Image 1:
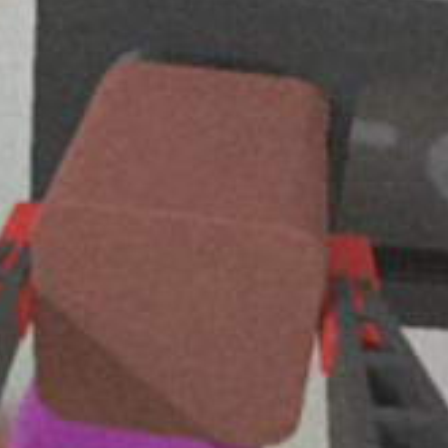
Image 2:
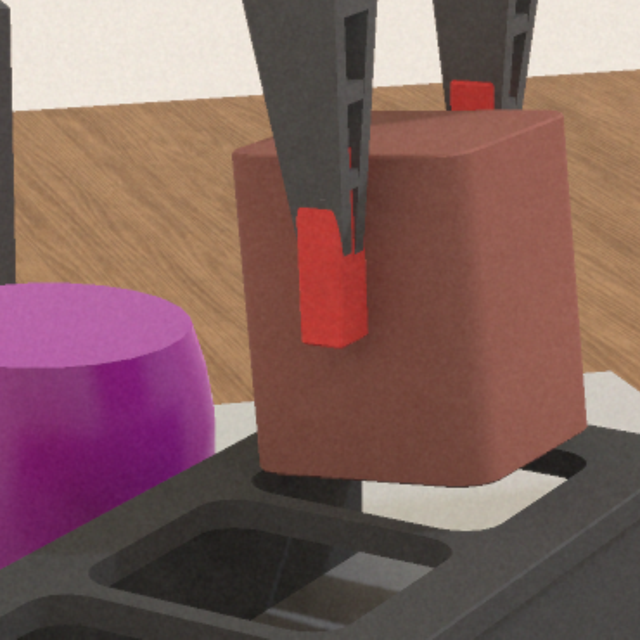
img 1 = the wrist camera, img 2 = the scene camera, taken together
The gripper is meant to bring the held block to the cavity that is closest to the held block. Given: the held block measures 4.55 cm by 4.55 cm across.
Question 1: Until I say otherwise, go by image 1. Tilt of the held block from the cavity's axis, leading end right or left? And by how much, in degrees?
1 degree right
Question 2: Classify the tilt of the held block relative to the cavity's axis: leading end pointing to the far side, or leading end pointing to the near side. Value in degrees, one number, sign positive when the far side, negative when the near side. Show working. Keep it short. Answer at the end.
If it were straight, the held block would be seen about 22° from end-on
It's seen about 29° from end-on
Its tail end leans 29 - 22 = 7° to the far side, so its leading end points to the near side
So: -7
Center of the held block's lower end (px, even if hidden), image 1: (206, 169)
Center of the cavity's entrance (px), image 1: (212, 164)
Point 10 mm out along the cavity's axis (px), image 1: (209, 182)
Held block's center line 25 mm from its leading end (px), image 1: (192, 233)
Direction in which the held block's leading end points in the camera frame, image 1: [0.11, -0.42, 0.90]
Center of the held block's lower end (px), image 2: (424, 447)
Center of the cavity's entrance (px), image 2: (419, 471)
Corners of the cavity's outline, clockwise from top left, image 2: (234, 485), (364, 413), (600, 457), (481, 536)
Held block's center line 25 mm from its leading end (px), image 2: (412, 307)
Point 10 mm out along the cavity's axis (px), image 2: (420, 416)
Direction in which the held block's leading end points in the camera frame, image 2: [0.10, 0.98, 0.14]
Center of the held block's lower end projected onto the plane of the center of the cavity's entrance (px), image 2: (424, 470)
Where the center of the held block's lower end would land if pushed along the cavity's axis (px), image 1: (207, 162)
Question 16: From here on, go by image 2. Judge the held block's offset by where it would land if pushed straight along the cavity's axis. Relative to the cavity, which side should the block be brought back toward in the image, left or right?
Left
